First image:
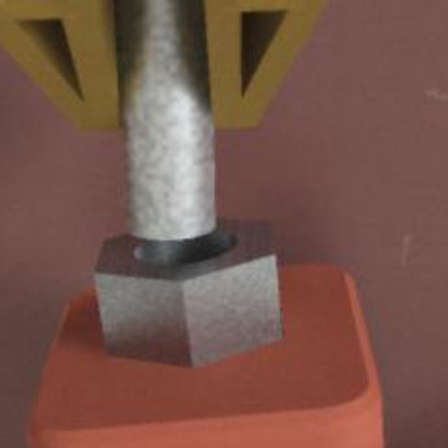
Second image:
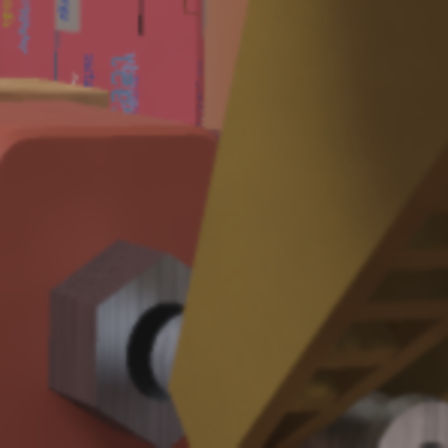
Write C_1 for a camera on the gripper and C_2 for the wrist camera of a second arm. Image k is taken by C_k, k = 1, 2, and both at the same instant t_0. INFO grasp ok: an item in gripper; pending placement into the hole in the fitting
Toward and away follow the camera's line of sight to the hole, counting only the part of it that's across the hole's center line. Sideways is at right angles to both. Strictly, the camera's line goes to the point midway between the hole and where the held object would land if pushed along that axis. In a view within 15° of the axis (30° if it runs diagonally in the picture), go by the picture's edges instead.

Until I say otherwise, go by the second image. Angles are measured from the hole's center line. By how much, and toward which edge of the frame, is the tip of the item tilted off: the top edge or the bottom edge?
4° toward the top edge
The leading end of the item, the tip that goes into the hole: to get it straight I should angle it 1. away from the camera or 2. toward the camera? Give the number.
2
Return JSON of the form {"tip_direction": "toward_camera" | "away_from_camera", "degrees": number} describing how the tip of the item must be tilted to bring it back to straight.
{"tip_direction": "toward_camera", "degrees": 4}
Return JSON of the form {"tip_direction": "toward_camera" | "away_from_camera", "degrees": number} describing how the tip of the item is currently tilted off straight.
{"tip_direction": "away_from_camera", "degrees": 4}
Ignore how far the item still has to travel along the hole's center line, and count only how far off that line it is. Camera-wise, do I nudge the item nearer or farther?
nearer
